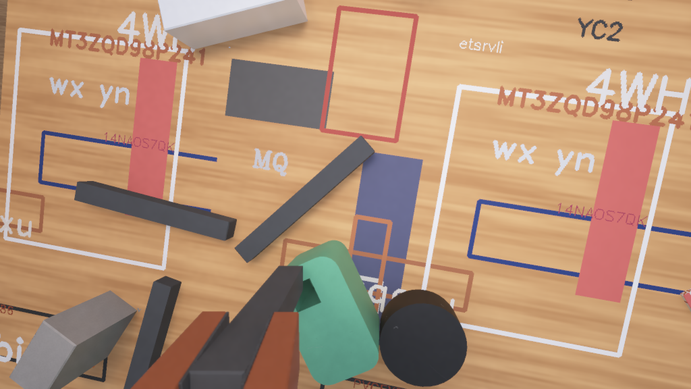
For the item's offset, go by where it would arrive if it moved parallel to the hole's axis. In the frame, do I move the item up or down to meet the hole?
down
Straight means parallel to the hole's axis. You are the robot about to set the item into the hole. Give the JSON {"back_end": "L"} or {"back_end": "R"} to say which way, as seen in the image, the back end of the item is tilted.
{"back_end": "R"}
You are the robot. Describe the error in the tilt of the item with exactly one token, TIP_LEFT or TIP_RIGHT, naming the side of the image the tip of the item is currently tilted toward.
TIP_LEFT
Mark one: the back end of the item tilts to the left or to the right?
right
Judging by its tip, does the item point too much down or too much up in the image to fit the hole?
down
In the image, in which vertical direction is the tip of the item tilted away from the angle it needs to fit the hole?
Down
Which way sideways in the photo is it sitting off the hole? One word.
left
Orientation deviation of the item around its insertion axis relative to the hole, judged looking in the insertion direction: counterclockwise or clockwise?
clockwise
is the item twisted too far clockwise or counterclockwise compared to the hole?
clockwise
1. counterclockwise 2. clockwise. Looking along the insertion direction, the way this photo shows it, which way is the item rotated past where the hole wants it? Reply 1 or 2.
2
